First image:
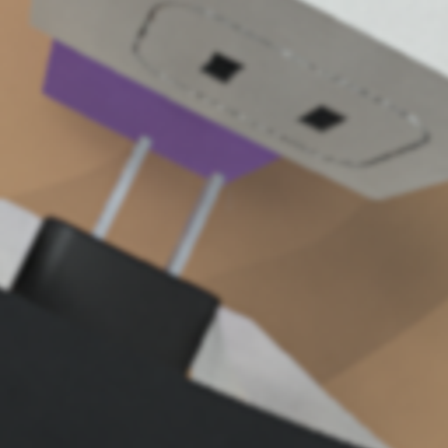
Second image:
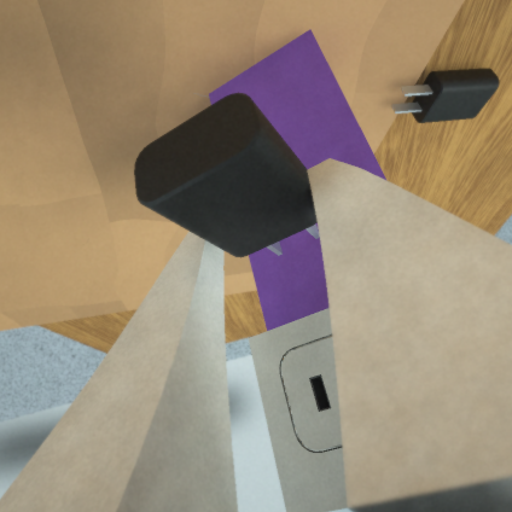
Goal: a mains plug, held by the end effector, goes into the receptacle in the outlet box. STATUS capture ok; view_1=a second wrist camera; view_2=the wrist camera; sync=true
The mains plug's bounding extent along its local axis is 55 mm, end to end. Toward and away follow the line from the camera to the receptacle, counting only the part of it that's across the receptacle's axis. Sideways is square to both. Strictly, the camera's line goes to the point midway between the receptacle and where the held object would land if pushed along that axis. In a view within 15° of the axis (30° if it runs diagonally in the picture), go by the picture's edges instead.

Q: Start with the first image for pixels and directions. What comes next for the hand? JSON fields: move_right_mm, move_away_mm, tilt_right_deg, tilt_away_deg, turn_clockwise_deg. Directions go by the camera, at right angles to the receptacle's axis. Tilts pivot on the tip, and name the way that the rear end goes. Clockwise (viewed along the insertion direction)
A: {"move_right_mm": 7.2, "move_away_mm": -42.3, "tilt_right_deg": 0, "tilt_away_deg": 0, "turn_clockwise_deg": 0}
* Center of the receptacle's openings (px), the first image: (271, 94)
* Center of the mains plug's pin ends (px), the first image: (181, 158)
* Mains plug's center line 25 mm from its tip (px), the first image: (111, 301)
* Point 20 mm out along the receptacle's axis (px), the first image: (196, 259)
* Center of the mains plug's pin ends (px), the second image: (296, 237)
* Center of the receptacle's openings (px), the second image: (342, 385)
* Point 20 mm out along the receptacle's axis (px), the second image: (315, 383)
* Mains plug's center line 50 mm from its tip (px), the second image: (203, 159)
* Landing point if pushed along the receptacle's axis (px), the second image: (298, 239)
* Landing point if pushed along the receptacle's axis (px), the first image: (184, 151)
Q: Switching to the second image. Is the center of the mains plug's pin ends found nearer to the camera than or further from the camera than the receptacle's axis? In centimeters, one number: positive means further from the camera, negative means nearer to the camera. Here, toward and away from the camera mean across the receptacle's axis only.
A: 3.10
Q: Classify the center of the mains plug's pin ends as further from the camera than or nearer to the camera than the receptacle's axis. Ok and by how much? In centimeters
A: Further, 3.10 cm
